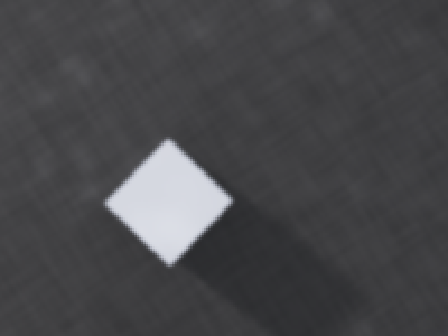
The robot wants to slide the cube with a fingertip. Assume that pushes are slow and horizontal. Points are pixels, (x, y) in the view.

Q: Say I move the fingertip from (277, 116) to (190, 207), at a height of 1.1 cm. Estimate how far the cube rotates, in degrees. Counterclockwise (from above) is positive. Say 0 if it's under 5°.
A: -58
